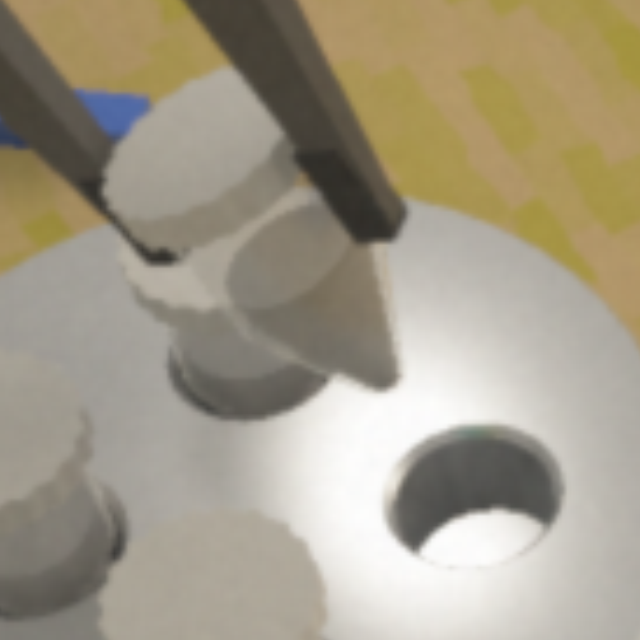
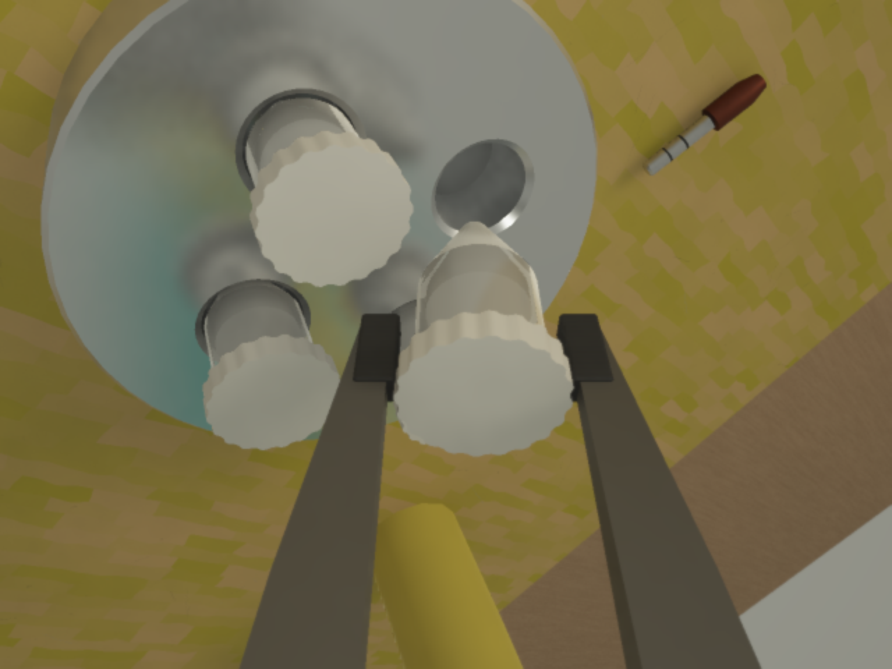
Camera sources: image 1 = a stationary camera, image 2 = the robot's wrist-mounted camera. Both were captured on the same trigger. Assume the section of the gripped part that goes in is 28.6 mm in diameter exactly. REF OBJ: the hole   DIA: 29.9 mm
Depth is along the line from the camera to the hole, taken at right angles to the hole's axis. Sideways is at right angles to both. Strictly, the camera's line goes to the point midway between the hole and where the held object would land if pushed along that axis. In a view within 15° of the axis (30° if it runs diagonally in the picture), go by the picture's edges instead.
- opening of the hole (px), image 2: [483, 192]
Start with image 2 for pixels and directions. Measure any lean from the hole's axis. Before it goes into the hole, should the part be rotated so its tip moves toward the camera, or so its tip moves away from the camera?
It should be rotated so its tip moves toward the camera.
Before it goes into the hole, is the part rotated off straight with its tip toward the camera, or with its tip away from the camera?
It's rotated with its tip away from the camera.
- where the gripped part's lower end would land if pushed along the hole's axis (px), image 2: [441, 189]
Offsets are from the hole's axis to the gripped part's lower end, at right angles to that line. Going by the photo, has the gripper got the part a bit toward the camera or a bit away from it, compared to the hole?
A bit toward the camera, 10.9 mm.
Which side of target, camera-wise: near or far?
Near.
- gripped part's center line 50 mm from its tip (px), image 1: [233, 183]
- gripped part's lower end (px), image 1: [388, 383]
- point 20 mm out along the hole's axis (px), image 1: [456, 427]
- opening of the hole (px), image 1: [472, 494]
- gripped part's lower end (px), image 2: [474, 232]
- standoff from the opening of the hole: 23.8 mm
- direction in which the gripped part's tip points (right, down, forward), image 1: [0.35, 0.60, 0.72]
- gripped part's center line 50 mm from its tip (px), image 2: [481, 366]
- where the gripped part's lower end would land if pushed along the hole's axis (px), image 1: [409, 463]
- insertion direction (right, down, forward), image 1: [-0.01, 0.56, 0.83]
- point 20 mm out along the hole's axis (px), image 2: [513, 227]
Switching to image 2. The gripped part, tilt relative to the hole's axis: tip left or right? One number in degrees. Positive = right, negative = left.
17.8
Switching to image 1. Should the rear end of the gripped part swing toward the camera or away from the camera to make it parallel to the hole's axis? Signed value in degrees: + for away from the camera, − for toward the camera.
-11.5
